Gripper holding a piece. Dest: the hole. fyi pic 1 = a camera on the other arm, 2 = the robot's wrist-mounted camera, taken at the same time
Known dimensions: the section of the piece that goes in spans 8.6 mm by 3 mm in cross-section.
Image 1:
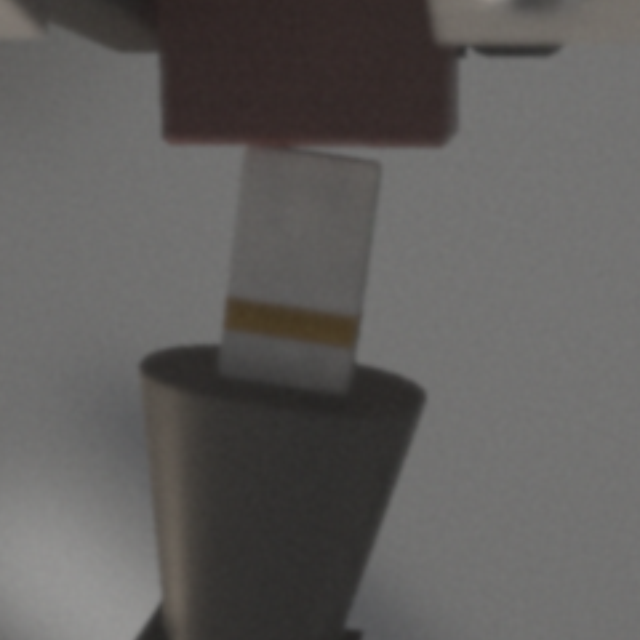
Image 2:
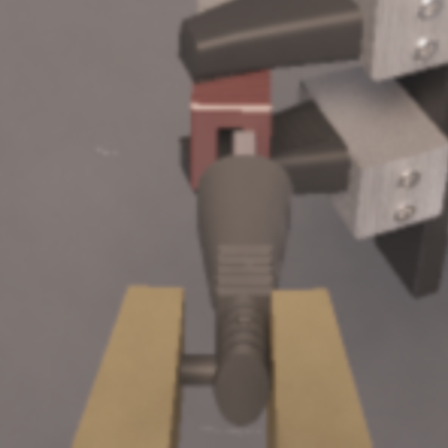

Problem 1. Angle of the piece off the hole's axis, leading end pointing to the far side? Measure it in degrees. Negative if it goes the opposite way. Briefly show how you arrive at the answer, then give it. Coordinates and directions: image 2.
Leading end at (244, 153)
50 mm back along its center line: (242, 370)
If it were straight, that would be at (240, 407)
The difference has a component of 34.0 px to the near side
At about 4.76 px/mm, that's 34.0 / 4.76 = 7.1 mm
Its rear end leans asin(7.1 / 50) = 8° that way, so its leading end points to the far side
Answer: 8

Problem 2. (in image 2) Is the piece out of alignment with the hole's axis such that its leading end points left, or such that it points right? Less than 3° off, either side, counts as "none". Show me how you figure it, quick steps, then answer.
Leading end at (244, 153)
50 mm back along its center line: (242, 370)
If it were straight, that would be at (240, 407)
The difference has a component of 0.6 px right
At about 8.64 px/mm, that's 0.6 / 8.64 = 0.1 mm
Its rear end leans asin(0.1 / 50) = 0° that way
Answer: none

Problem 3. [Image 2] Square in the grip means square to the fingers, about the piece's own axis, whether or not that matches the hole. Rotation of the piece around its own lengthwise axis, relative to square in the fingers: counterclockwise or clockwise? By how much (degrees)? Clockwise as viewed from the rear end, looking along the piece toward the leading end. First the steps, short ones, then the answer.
Across its leading end, its midline runs from (234, 153) to (253, 153)
Square in the fingers, that would run from (234, 153) to (253, 153)
So it's rolled about 0°
Answer: 0°
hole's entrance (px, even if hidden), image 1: (321, 141)
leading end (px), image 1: (315, 153)
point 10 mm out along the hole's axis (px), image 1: (323, 287)
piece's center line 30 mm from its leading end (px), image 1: (259, 582)
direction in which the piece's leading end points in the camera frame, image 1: [0.15, -0.97, -0.16]
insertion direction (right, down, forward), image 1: [0.01, -0.99, -0.16]
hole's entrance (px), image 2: (230, 150)
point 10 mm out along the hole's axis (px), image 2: (228, 193)
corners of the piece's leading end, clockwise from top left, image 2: (235, 131), (254, 131), (252, 174), (234, 174)
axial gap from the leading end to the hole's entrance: 0.7 mm
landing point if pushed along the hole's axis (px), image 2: (244, 150)
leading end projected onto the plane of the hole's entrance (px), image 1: (315, 143)
